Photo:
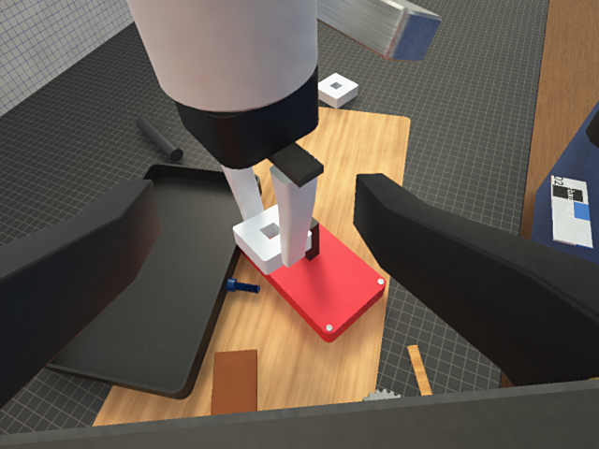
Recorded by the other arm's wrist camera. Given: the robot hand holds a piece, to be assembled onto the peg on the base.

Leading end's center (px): [273, 244]
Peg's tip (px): [308, 222]
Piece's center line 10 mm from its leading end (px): [272, 236]
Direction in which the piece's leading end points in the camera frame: [0.01, 0.71, 0.70]
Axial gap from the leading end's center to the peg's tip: 5 mm
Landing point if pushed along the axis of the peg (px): [273, 248]
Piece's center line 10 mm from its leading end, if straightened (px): [271, 237]
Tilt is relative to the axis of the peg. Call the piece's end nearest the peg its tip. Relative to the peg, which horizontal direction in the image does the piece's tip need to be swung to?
Right
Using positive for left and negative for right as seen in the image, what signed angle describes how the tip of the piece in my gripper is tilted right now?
2.8°
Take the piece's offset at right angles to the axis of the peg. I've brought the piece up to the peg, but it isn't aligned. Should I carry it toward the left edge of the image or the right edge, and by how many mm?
The right edge, 31 mm
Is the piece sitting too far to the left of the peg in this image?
Yes
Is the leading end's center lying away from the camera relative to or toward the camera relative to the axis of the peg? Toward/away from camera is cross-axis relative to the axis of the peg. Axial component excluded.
Toward
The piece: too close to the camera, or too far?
Too close
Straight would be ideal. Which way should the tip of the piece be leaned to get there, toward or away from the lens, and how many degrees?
Away from the lens, 8.4°
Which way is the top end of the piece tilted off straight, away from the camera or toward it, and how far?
Away from the camera, 8.4 degrees
